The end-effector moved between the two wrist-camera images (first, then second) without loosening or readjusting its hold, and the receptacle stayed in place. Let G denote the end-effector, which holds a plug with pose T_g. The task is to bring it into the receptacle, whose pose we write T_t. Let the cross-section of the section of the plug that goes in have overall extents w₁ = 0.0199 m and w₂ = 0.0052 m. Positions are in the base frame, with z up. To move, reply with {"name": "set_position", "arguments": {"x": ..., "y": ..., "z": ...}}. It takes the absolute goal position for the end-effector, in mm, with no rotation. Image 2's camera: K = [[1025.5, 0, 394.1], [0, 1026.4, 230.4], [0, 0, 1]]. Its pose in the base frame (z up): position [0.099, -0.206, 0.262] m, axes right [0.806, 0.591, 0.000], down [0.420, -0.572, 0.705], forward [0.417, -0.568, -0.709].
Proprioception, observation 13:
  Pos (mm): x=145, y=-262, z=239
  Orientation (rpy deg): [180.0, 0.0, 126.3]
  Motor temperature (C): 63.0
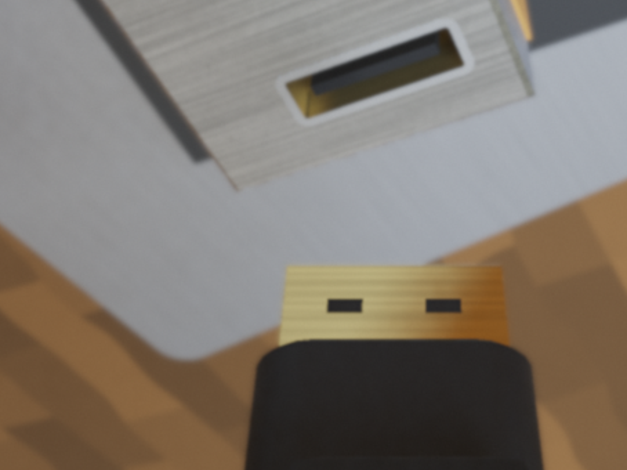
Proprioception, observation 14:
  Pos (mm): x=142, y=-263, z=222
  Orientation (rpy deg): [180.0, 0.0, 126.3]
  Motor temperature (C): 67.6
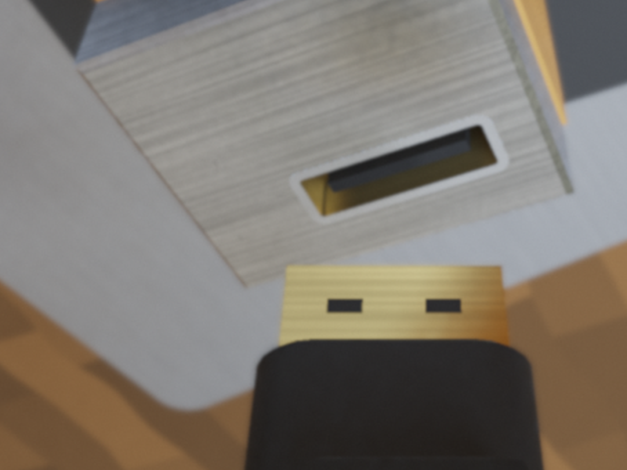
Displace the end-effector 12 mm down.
{"name": "set_position", "arguments": {"x": 142, "y": -263, "z": 210}}
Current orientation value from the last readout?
[180.0, 0.0, 126.3]
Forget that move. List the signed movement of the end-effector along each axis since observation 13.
x=-3, y=-1, z=-17
